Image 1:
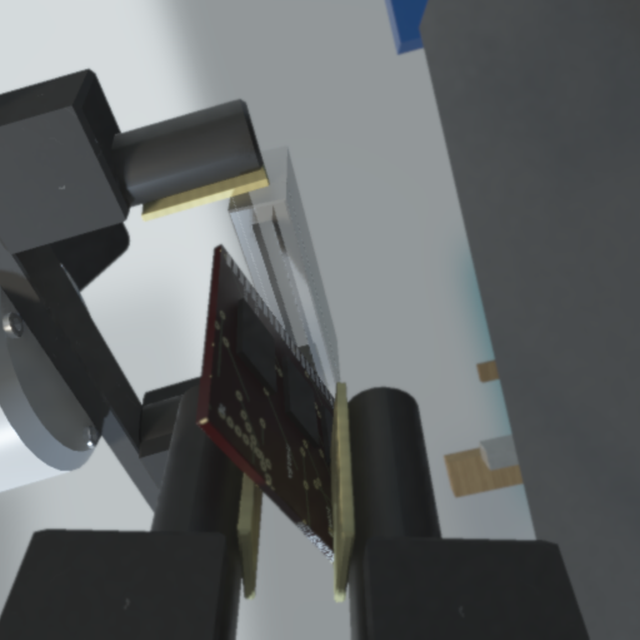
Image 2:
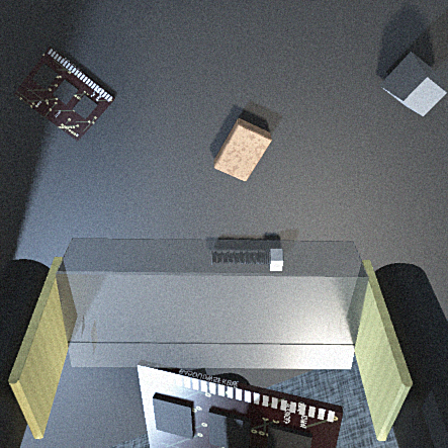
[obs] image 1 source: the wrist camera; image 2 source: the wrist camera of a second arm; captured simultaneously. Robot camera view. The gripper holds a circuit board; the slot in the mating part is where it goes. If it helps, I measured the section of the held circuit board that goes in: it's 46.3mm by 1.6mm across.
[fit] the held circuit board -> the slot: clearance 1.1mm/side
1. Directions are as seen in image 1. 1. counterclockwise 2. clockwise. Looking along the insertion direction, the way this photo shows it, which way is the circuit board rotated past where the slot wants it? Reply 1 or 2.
1

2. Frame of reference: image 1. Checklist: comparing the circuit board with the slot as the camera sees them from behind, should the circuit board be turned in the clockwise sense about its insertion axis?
Yes

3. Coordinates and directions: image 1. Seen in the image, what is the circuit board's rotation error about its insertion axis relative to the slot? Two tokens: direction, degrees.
anticlockwise 15

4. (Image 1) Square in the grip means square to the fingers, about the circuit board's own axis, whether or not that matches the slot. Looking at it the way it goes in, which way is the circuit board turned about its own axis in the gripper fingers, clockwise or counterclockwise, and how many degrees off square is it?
30° counterclockwise

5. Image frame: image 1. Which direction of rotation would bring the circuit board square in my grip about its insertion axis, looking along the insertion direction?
Clockwise

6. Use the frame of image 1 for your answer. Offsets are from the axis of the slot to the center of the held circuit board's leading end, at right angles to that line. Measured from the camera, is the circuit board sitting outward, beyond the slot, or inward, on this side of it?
Inward

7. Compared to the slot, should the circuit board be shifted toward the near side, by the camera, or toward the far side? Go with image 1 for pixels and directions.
Toward the far side, 5.2 mm.

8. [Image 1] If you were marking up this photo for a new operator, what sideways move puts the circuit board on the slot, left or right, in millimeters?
Right, 1.3 mm

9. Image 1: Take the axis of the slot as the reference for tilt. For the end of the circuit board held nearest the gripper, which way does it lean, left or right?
right

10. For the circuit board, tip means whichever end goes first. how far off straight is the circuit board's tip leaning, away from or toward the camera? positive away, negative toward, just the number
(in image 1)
+2°

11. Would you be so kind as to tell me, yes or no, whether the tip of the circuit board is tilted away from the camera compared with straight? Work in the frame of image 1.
Yes
